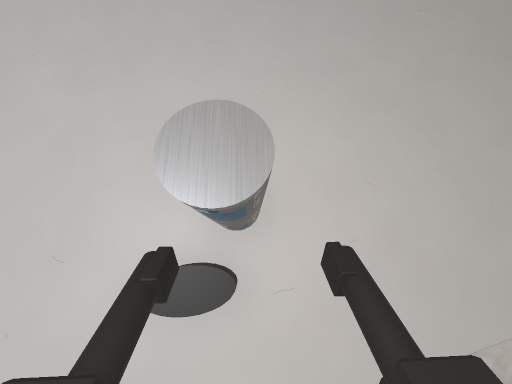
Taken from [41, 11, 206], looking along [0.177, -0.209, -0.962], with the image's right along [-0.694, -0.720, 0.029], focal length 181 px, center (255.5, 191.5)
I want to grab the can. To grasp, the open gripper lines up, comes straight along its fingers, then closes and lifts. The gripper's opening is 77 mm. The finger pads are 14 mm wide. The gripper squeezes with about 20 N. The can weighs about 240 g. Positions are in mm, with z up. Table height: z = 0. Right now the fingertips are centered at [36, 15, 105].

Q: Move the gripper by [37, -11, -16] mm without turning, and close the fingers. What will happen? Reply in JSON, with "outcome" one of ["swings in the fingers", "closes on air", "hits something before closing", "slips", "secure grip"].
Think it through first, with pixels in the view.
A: Open fingertips: [165, 199] and [282, 197]
Their height above the table: 89 mm
Way in: clear.
The fingers overlap it by 28 mm from their tips.
Width at the pads: 50 mm
Once gripped, the pads press on it about 15° from head-on.
Weight: about 240 g
Center of mass: [230, 191]
The pads can hold that.
Answer: {"outcome": "secure grip"}

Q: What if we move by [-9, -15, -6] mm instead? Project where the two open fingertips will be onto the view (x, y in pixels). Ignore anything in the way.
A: [212, 249] and [347, 245]

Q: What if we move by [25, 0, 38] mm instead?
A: [86, 209] and [310, 205]

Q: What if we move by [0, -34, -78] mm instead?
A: [236, 225] and [314, 224]

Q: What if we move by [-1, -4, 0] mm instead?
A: [184, 254] and [329, 250]

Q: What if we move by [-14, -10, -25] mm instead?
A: [217, 259] and [334, 256]

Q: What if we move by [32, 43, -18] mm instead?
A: [97, 267] and [226, 263]

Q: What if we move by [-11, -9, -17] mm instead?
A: [211, 258] and [335, 254]

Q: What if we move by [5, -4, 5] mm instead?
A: [172, 245] and [323, 241]
